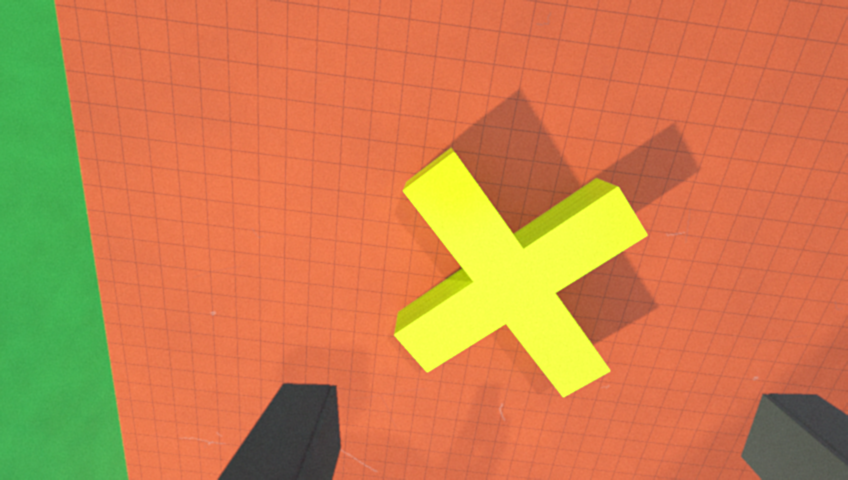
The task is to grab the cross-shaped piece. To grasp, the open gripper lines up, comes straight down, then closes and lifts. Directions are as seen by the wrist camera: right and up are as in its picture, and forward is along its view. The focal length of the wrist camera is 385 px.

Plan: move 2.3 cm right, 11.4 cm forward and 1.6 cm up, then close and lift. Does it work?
Yes

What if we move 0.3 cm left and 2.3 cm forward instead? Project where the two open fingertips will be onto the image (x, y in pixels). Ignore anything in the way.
(347, 374) and (660, 381)

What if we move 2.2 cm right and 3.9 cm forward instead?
(440, 356) and (712, 361)
